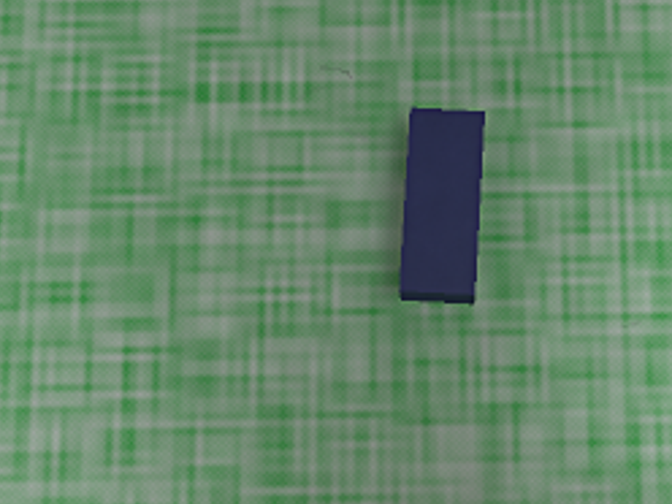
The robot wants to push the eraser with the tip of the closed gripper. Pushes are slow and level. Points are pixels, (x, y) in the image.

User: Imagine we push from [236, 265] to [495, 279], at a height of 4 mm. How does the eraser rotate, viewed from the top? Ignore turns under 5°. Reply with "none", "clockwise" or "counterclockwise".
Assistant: counterclockwise
